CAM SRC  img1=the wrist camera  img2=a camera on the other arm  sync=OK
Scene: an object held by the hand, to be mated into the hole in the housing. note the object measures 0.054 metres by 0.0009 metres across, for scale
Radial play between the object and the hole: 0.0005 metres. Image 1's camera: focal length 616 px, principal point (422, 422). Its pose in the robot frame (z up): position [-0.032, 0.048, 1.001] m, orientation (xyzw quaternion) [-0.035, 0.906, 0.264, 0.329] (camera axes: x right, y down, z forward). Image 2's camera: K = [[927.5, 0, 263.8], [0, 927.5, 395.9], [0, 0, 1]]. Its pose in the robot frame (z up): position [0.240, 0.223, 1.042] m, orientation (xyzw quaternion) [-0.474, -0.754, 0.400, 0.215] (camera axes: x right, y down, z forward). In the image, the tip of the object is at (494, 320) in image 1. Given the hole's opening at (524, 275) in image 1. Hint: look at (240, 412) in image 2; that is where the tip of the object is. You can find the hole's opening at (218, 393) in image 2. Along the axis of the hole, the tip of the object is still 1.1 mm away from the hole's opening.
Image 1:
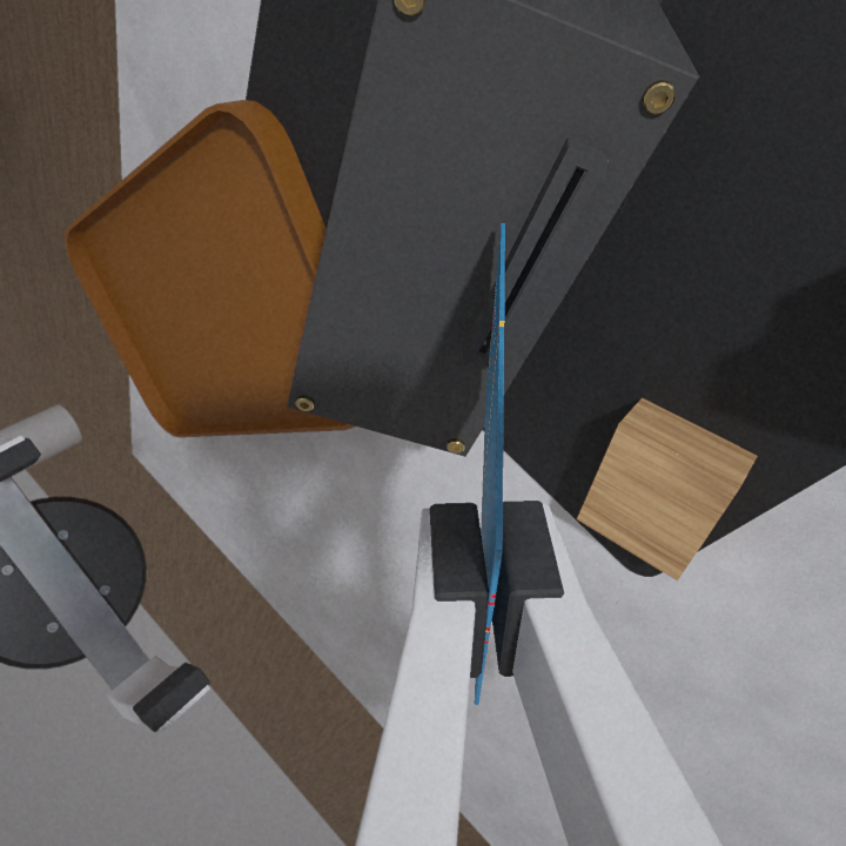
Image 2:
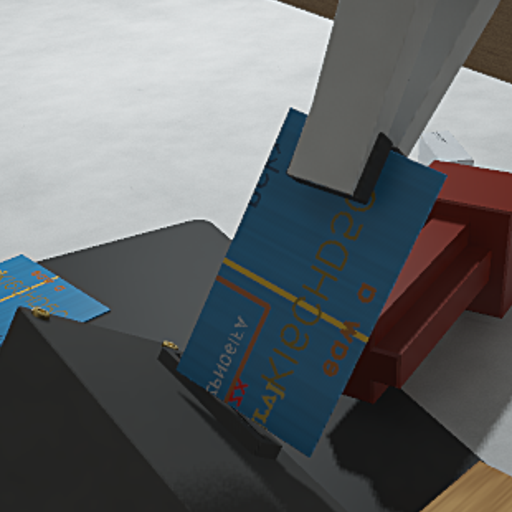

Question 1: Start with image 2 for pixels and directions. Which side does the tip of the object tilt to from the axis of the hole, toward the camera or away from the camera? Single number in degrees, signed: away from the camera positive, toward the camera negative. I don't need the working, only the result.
-1

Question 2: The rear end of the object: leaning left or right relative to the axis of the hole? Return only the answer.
Left

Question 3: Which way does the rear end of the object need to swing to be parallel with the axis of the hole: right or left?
Right

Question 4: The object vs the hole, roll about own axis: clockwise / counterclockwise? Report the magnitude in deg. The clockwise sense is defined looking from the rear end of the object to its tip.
19° counterclockwise

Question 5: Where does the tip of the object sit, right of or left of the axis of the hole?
Right

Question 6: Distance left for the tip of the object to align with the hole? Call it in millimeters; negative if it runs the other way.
8.3

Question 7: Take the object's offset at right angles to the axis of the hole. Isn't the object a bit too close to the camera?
Yes

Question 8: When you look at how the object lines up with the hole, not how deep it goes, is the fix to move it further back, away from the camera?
Yes

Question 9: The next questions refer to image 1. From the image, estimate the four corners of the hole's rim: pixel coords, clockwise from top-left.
(575, 171), (583, 174), (486, 354), (479, 352)

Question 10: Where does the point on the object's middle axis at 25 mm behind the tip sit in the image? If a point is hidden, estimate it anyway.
(492, 386)

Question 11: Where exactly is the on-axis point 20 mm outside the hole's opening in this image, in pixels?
(526, 327)

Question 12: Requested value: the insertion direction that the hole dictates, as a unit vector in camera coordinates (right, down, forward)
[0.09, -0.74, 0.67]

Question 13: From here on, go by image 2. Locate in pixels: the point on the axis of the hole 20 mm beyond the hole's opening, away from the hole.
(246, 336)

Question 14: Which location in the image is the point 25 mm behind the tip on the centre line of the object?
(274, 337)

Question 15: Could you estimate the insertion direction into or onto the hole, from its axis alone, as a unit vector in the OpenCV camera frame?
[-0.43, 0.86, 0.26]

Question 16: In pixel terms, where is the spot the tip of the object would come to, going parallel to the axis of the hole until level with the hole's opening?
(238, 415)

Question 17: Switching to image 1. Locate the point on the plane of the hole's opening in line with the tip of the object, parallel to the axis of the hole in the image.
(494, 317)
